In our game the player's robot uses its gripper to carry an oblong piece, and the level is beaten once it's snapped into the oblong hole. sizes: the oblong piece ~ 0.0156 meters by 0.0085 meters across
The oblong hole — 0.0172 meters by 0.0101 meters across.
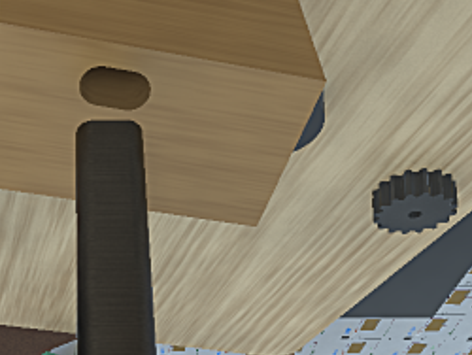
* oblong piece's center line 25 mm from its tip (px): (111, 214)
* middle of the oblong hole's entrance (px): (114, 88)

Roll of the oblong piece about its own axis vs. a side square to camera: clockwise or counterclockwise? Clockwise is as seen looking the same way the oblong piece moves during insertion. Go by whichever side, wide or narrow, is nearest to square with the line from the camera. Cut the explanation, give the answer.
clockwise
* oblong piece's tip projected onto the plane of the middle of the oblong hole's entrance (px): (107, 103)

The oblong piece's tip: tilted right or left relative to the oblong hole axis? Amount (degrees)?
1° right
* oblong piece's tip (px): (109, 133)

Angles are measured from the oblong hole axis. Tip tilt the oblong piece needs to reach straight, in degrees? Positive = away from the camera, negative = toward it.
+7°

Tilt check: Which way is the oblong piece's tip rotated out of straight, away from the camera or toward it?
The tip is rotated 7° toward the camera.

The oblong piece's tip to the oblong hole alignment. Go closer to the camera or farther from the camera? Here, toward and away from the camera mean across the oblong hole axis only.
closer

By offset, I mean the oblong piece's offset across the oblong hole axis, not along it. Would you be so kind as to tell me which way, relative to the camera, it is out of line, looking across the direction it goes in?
Away from the camera

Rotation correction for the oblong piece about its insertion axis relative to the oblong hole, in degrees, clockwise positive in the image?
+11
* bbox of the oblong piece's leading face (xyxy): [75, 118, 142, 148]
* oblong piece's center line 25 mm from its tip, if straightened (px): (113, 203)
